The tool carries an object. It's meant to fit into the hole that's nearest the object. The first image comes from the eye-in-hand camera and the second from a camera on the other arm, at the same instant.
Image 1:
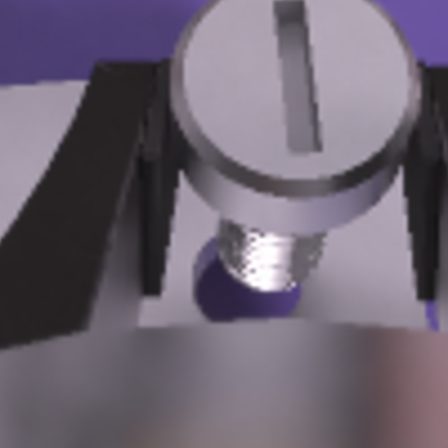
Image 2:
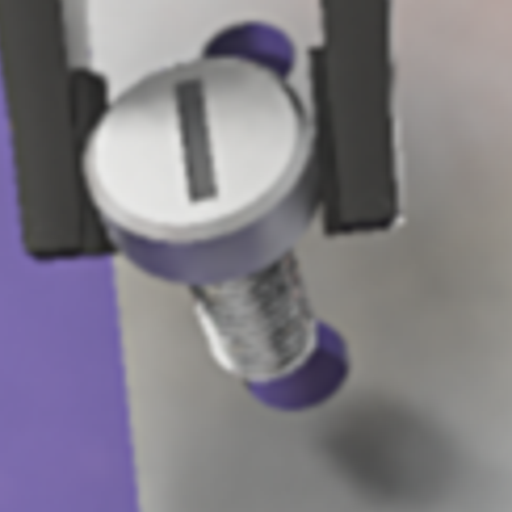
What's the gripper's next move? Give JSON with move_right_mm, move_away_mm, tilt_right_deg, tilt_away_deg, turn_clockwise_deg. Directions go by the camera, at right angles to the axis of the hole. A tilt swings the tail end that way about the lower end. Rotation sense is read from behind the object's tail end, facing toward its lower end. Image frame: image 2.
{"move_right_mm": 2.8, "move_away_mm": 0.8, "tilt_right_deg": 4, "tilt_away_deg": 0, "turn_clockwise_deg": 0}
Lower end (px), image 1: (270, 239)
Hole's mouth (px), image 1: (247, 278)
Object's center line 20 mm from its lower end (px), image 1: (283, 158)
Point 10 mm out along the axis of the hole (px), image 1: (245, 243)
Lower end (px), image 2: (265, 336)
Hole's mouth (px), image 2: (296, 363)
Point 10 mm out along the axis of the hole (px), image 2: (286, 316)
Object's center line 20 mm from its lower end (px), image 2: (229, 236)
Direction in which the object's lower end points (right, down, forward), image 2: [0.11, 0.62, 0.78]
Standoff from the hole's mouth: 0.8 cm
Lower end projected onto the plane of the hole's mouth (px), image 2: (273, 374)
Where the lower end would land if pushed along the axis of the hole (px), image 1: (270, 268)
